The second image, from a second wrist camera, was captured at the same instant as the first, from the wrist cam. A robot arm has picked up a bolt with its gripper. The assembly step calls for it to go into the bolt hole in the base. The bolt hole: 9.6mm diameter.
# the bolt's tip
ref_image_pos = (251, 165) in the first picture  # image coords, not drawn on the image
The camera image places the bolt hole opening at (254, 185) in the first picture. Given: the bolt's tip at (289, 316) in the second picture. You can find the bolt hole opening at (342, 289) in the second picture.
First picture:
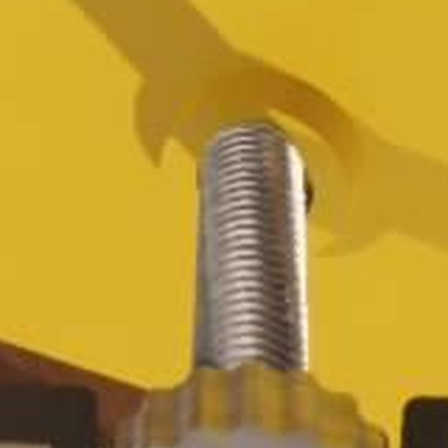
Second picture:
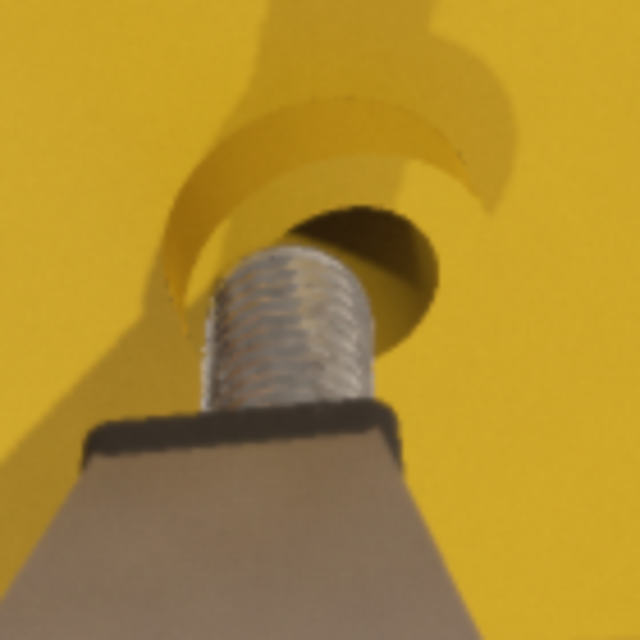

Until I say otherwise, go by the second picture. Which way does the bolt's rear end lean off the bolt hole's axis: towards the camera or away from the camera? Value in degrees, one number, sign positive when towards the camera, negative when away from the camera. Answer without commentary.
+16.5
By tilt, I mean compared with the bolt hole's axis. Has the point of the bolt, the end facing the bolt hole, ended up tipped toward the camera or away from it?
Away from it
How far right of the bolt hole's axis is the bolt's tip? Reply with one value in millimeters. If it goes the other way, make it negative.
-2.8
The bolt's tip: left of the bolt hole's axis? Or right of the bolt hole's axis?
Left
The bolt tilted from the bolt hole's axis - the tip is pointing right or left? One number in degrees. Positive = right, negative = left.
+9.2
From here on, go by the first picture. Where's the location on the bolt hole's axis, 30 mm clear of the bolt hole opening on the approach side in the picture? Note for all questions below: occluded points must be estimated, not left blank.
(152, 437)
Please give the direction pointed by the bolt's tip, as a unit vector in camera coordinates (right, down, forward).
[0.03, -0.51, 0.86]
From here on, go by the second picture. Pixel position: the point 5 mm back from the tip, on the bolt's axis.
(288, 361)
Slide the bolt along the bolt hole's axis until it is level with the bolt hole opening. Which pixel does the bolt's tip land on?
(282, 301)
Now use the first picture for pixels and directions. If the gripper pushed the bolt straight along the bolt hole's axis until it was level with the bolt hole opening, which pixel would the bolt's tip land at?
(255, 155)
